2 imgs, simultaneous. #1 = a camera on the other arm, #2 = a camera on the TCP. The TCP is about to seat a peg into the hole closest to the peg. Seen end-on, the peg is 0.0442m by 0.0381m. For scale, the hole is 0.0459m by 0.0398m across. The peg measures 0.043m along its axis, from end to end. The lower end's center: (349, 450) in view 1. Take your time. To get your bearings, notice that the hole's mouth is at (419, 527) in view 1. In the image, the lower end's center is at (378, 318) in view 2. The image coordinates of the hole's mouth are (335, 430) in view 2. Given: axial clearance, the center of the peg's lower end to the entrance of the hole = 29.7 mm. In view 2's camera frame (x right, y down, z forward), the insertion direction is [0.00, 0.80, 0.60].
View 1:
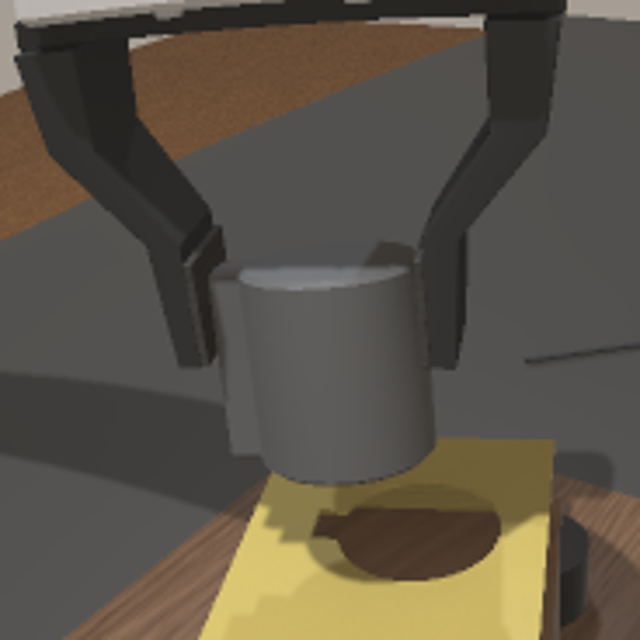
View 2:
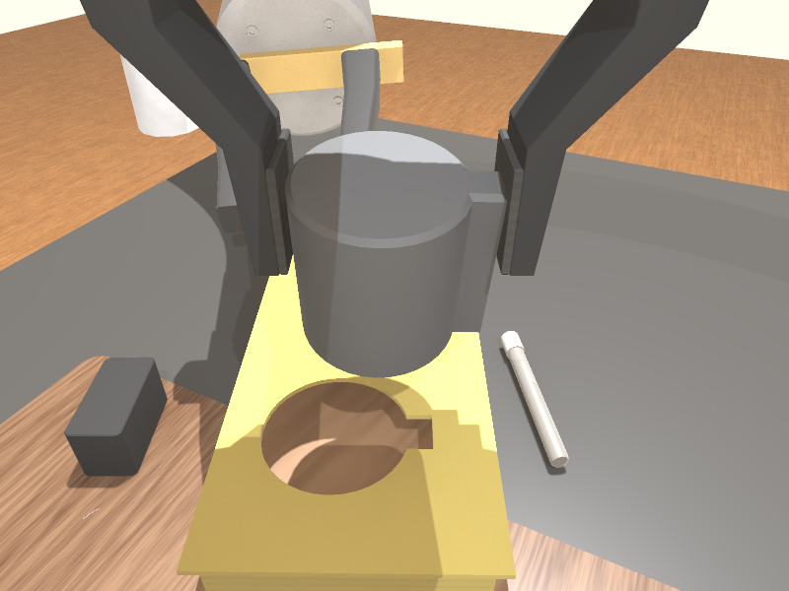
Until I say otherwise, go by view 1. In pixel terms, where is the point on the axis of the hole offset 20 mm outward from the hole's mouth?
(412, 459)
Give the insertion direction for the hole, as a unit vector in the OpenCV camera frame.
[0.06, 0.86, 0.51]
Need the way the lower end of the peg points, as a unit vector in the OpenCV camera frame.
[0.06, 0.94, 0.35]
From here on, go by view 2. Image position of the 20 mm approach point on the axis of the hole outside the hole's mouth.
(331, 377)
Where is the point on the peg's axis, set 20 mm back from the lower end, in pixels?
(379, 261)
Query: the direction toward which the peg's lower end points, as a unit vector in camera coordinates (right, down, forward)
[-0.03, 0.68, 0.73]
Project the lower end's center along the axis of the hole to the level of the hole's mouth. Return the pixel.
(380, 399)
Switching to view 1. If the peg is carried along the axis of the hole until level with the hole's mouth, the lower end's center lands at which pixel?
(363, 555)
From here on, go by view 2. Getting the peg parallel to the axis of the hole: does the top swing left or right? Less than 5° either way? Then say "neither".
neither
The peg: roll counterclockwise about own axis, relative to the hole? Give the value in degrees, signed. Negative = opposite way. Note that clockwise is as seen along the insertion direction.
1
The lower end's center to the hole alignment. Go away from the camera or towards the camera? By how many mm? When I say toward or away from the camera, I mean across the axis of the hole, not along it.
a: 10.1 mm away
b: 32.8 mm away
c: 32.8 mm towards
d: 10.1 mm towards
d
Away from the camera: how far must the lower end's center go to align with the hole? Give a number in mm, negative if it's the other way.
-10.1
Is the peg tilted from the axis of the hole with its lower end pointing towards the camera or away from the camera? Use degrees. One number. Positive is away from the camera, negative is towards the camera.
11
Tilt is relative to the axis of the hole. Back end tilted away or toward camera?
toward
